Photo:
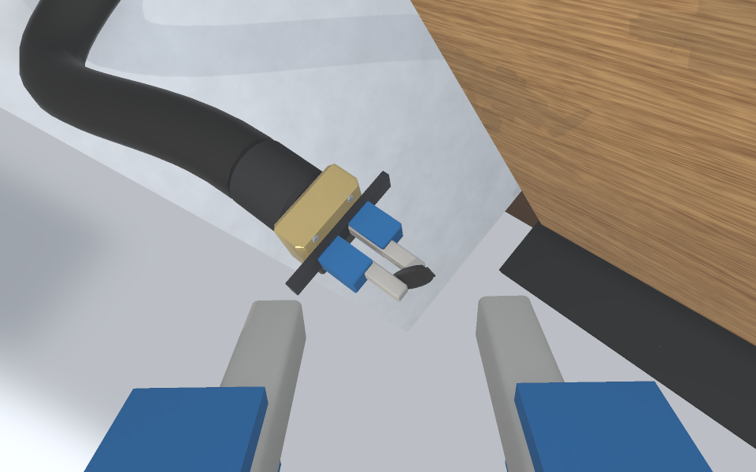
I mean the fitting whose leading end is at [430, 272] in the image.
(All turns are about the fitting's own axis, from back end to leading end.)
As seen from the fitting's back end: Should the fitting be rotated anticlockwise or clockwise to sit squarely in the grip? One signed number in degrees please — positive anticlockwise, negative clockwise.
-6
